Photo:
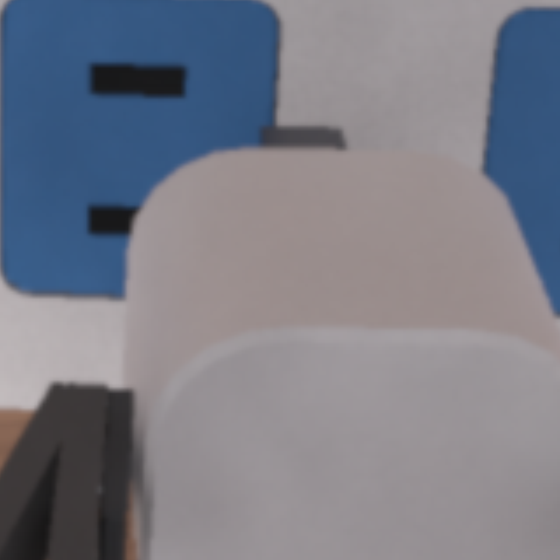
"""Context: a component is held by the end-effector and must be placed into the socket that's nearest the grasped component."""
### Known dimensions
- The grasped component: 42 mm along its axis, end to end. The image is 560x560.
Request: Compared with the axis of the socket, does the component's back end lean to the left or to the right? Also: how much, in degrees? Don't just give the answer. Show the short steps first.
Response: Tip at (293, 205)
30 mm back along its center line: (340, 413)
If it were straight, that would be at (305, 411)
The difference has a component of 35.2 px to the right
At about 14.92 px/mm, that's 35.2 / 14.92 = 2.4 mm
Its back end leans asin(2.4 / 30) = 5° that way, so its tip points to the left
=> Right, 5°

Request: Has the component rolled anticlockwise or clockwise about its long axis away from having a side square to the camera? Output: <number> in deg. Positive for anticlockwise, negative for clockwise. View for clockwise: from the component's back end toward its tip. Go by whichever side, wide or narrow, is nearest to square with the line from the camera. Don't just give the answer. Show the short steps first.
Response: Across its tip, its midline runs from (253, 204) to (333, 206)
Square to the camera, that would run from (254, 214) to (332, 196)
So it's rolled about 16° clockwise
=> -16

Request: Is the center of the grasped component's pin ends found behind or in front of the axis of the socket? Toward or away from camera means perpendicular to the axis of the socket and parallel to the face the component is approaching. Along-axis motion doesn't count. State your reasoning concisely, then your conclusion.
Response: Tip at (293, 205), socket at (135, 152)
Gap along the axis ≈ 5.4 mm
Pushed straight in, it lands at (291, 174)
Its miss has a component of 21.9 px away from the viewer
Scale that way ≈ 11.08 px/mm
Offset = 21.9 / 11.08 = 2.0 mm
=> Behind

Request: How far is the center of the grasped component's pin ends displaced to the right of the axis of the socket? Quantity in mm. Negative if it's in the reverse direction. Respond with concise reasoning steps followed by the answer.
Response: Tip at (293, 205), socket at (135, 152)
Gap along the axis ≈ 5.4 mm
Pushed straight in, it lands at (291, 174)
Its miss has a component of 155.6 px to the right
Scale that way ≈ 12.42 px/mm
Offset = 155.6 / 12.42 = 12.5 mm
=> +12.5

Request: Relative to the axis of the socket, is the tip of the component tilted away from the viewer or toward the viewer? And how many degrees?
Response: 0°

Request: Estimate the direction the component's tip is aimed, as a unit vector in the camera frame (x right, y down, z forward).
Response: [-0.01, -0.46, 0.89]

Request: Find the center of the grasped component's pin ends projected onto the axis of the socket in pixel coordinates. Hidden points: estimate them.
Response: (133, 182)
